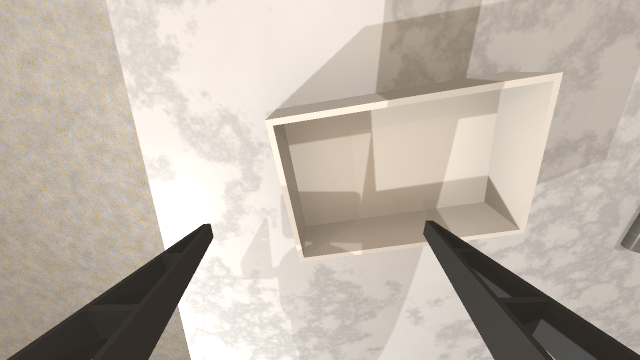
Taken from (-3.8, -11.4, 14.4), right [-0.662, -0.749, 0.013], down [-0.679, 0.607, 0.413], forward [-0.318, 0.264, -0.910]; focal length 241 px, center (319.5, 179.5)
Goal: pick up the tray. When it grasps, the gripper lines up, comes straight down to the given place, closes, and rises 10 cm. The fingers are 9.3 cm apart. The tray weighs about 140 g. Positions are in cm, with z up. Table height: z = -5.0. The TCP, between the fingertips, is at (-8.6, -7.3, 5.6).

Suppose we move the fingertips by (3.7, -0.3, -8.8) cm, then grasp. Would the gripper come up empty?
No.

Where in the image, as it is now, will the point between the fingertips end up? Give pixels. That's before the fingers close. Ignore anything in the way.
(286, 121)

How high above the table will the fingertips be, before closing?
1.8 cm
